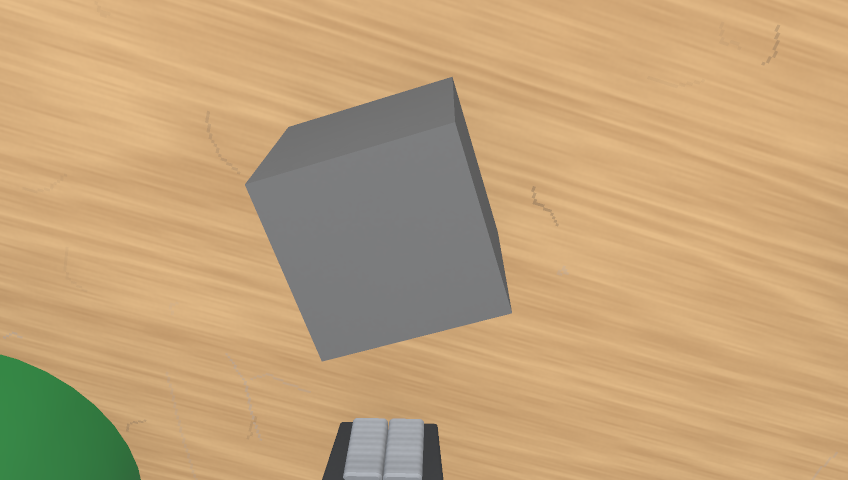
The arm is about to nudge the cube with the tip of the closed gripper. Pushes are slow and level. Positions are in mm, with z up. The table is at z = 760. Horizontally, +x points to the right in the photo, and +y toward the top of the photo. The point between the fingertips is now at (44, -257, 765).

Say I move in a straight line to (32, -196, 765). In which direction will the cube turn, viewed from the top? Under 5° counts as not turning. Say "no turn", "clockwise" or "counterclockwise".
clockwise

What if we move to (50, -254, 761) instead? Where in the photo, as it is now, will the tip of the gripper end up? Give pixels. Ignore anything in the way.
(418, 426)
